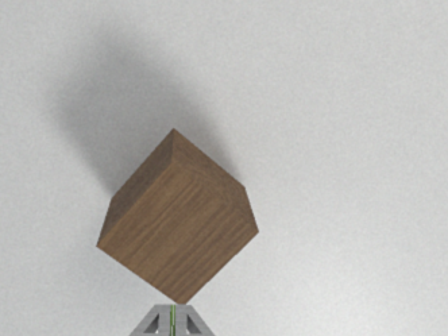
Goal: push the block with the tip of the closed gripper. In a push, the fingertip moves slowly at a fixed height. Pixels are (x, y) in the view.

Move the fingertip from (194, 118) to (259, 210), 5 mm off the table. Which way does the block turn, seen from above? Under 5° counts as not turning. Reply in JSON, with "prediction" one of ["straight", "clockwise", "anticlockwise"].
{"prediction": "clockwise"}
